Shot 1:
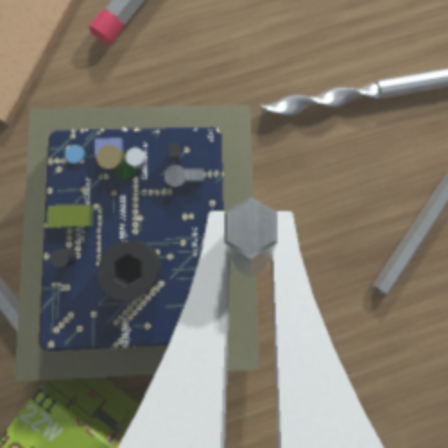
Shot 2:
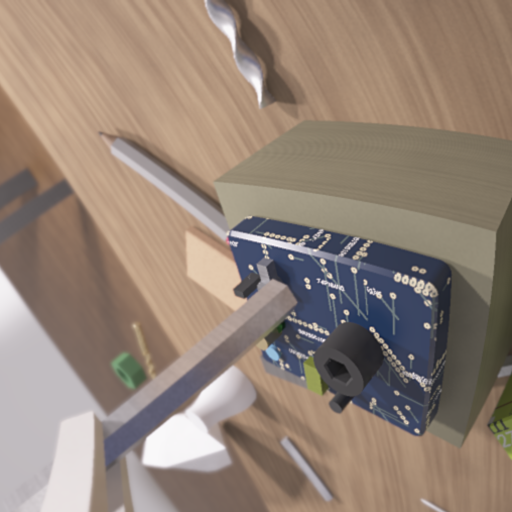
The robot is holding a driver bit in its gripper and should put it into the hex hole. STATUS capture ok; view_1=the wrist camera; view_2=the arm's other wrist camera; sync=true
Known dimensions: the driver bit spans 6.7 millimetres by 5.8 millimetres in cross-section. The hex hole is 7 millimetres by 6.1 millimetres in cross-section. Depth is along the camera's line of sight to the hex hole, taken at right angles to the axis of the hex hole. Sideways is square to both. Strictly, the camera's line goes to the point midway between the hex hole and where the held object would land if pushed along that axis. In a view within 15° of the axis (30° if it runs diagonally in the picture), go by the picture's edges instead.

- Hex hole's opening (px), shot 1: (127, 270)
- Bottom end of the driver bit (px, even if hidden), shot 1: (250, 262)
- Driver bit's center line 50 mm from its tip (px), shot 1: (250, 234)
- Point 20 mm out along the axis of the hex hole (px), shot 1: (107, 275)
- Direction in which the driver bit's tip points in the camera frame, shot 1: [0.00, 0.30, 0.95]
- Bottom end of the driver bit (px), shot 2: (284, 294)
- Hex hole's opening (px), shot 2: (337, 372)
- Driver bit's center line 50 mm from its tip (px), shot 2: (47, 491)
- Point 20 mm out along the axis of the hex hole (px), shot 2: (282, 435)
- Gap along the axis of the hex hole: 10.6 mm
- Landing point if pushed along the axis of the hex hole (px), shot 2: (317, 261)
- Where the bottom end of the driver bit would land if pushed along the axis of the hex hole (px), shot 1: (248, 261)
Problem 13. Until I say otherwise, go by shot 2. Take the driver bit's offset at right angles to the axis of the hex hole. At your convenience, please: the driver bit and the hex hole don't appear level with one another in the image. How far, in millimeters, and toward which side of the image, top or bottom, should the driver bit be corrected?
Toward the bottom, 17.6 mm
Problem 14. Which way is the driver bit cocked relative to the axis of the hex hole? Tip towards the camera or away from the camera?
Towards
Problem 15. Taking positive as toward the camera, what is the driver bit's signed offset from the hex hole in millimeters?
+22.4 mm
